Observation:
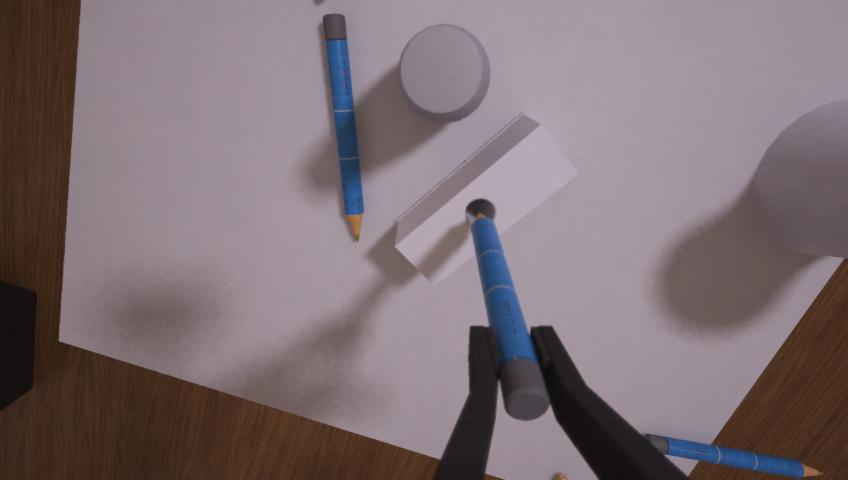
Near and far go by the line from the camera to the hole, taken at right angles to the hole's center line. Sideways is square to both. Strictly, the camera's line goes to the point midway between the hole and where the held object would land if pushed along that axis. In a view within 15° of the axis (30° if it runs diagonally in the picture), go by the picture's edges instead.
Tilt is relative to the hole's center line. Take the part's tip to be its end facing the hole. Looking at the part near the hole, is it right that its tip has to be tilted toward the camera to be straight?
No
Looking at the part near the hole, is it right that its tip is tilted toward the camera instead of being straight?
Yes
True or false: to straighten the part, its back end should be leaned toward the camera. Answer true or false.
true
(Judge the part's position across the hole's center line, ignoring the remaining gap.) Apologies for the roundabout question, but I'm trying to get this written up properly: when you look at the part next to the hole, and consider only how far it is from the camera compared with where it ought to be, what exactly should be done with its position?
Move it farther from the camera
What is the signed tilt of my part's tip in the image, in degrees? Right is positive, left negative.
2°
